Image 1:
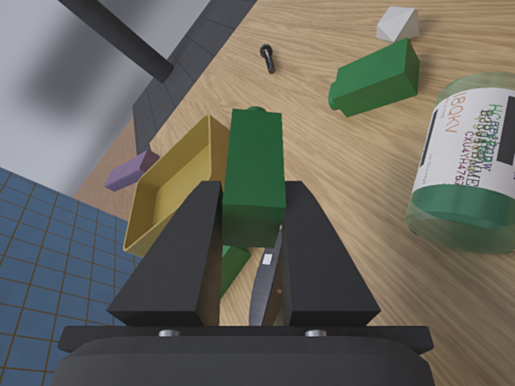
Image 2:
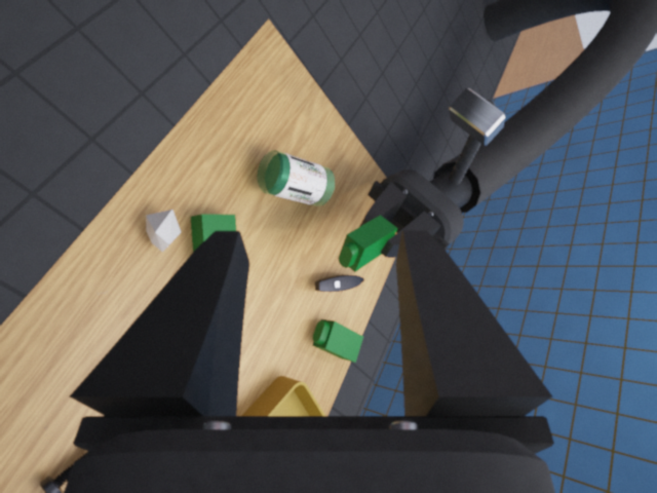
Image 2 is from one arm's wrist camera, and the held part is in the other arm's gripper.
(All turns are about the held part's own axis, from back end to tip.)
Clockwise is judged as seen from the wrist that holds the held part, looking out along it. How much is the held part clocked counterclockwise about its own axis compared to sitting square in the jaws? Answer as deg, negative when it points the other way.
-6
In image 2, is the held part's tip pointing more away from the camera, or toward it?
Toward
